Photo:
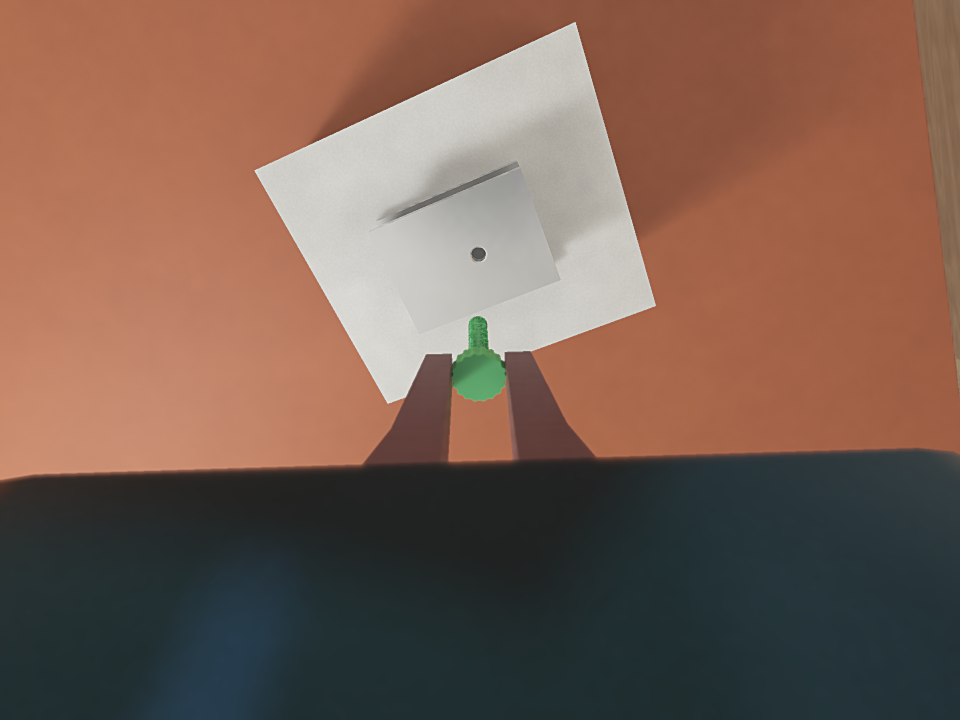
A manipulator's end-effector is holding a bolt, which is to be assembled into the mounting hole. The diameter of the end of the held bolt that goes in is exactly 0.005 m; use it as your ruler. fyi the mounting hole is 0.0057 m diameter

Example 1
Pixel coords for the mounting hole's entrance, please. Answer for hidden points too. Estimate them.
[478, 254]
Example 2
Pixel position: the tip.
[478, 324]
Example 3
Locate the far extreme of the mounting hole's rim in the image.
[478, 262]
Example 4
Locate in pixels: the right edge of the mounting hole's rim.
[485, 254]
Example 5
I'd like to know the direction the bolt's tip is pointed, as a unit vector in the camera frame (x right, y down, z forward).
[-0.01, -0.48, 0.88]
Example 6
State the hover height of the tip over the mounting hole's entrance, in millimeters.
76.8 mm
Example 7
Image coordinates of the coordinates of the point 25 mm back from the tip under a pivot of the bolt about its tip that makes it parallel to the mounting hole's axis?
[478, 370]
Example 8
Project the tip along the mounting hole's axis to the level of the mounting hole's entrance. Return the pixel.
[476, 242]
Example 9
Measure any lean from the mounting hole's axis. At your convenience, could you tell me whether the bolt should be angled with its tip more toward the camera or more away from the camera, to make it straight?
Away
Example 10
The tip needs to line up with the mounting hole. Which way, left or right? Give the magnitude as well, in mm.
right, 0.6 mm
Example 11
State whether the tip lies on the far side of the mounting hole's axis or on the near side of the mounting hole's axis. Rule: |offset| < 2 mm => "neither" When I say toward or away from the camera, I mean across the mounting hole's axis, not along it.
near side
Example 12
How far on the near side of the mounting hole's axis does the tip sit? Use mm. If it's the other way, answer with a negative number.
+4.7
